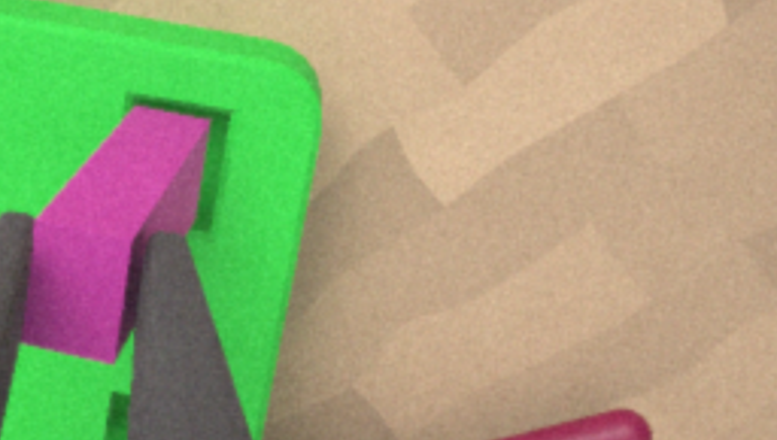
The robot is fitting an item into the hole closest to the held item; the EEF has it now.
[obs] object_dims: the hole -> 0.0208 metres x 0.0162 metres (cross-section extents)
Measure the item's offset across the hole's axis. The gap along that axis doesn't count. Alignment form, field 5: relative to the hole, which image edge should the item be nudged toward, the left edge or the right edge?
Right edge

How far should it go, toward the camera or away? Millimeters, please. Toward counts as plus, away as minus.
-2 mm

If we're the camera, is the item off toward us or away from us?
toward us

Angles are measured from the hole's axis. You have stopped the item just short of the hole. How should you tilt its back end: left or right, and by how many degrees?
Right, 6°

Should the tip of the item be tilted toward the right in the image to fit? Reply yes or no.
no

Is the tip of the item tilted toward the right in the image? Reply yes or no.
yes
